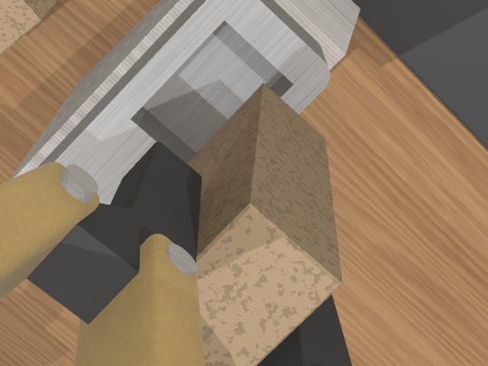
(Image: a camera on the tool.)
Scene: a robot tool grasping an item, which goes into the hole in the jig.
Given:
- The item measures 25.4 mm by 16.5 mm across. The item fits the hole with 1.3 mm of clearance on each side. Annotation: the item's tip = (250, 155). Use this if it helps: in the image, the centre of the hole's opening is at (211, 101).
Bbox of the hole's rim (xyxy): [130, 20, 293, 178]
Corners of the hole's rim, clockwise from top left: (224, 20), (293, 84), (199, 178), (130, 119)
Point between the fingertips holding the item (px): (227, 232)
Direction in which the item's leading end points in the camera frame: [0.04, -0.31, 0.95]
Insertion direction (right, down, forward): [-0.02, -0.36, 0.93]
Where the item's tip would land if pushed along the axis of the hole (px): (249, 141)
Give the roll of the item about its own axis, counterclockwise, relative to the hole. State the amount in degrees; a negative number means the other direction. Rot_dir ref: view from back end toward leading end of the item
1
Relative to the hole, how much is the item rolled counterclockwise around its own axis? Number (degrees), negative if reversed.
1
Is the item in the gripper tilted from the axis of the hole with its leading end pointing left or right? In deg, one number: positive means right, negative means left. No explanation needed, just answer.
3
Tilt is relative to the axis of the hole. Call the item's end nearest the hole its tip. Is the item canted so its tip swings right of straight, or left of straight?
Right
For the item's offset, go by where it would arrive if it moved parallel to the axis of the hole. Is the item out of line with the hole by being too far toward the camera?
No
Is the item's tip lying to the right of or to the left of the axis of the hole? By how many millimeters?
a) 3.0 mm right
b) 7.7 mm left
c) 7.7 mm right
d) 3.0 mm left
c
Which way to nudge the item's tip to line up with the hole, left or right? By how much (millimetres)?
7.7 mm left
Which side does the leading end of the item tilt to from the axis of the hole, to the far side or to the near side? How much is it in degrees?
3° to the far side
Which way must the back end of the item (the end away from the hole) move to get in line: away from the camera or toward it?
Away from the camera
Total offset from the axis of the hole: 11.5 mm
